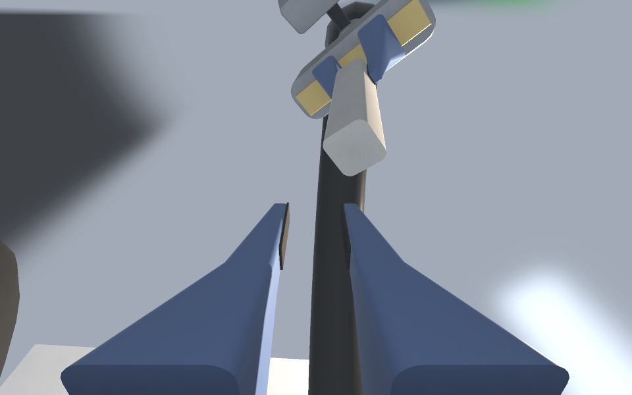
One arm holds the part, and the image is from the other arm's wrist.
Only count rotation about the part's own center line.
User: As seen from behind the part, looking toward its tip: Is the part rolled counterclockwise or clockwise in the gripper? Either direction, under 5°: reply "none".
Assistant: none
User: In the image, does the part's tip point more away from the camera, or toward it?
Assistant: toward
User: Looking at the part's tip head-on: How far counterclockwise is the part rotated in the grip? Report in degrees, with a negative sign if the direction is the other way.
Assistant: -2
